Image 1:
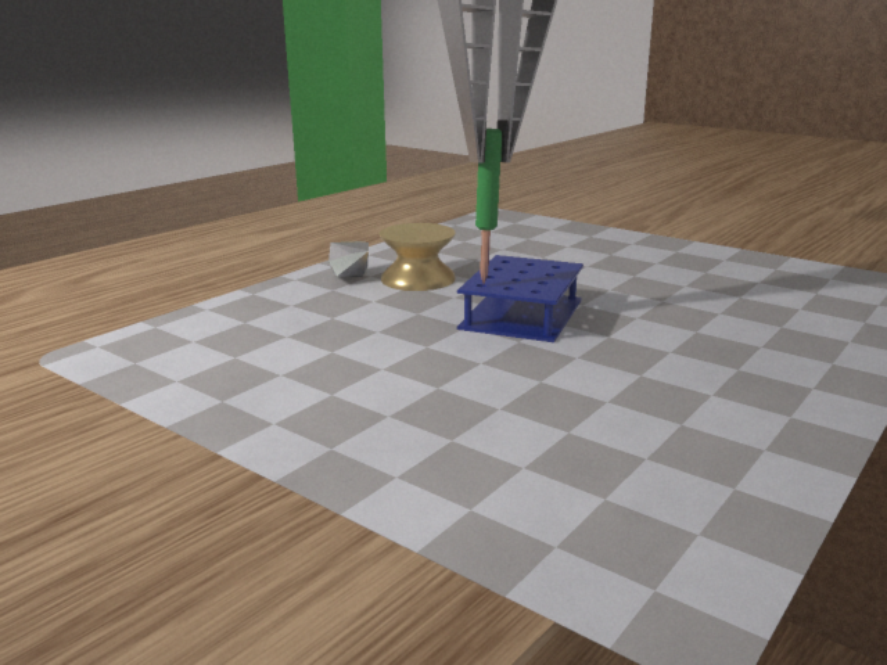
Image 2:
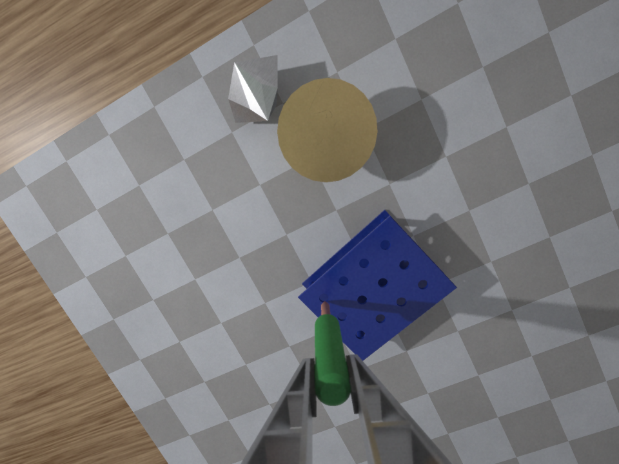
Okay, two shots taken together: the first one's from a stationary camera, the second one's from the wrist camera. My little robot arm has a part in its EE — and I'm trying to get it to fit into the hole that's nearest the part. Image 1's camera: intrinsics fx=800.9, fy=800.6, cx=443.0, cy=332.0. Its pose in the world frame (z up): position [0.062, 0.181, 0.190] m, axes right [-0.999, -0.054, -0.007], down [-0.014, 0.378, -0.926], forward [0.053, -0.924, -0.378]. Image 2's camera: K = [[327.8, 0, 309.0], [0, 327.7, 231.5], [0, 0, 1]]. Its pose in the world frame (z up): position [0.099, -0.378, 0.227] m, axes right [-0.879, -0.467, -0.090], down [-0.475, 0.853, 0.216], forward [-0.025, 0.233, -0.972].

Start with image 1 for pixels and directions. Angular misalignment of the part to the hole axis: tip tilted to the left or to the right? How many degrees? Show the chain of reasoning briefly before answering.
Tip at (483, 284)
50 mm back along its center line: (487, 204)
If it were straight, that would be at (484, 205)
The difference has a component of 2.7 px to the right
At about 1.66 px/mm, that's 2.7 / 1.66 = 1.6 mm
Its rear end leans asin(1.6 / 50) = 2° that way, so its tip points to the left
=> Left, 2°
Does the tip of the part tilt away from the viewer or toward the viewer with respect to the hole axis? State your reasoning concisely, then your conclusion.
If it were straight, the part would be seen about 71° from end-on
It's seen about 77° from end-on
Its rear end leans 77 - 71 = 6° away from the viewer, so its tip points toward the viewer
=> Toward
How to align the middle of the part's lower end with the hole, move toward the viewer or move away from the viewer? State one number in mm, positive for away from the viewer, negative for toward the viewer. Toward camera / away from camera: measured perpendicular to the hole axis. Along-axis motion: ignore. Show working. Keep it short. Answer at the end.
Image 1: tip at (483, 284), hole at (481, 285)
Image 2: tip at (324, 301), hole at (323, 298)
Let g be the gap along the axis, d the offset away from image 1's camera, and s the offset to the right in image 1
s ≈ 1.5 mm
In image 1 it looks 0.6 mm out along the axis: 0.95 g + 0.32 d = 0.6
In image 2 it looks 2.2 mm out along the axis: 0.41 g - 0.85 d + 0.34 s = 2.2
Solving: g = 1.1 mm, d = -1.4 mm
=> +1.4
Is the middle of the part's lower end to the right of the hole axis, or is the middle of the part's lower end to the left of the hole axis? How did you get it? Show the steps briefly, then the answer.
Tip at (483, 284), hole at (481, 285)
Gap along the axis ≈ 1.1 mm
Pushed straight in, it lands at (483, 286)
Its miss has a component of 2.5 px to the right
Scale that way ≈ 1.6 px/mm
Offset = 2.5 / 1.6 = 1.6 mm
=> Right
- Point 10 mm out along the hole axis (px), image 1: (481, 270)
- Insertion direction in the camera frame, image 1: [0.01, 0.93, 0.38]
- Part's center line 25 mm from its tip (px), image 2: (326, 317)
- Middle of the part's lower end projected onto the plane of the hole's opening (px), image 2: (324, 300)
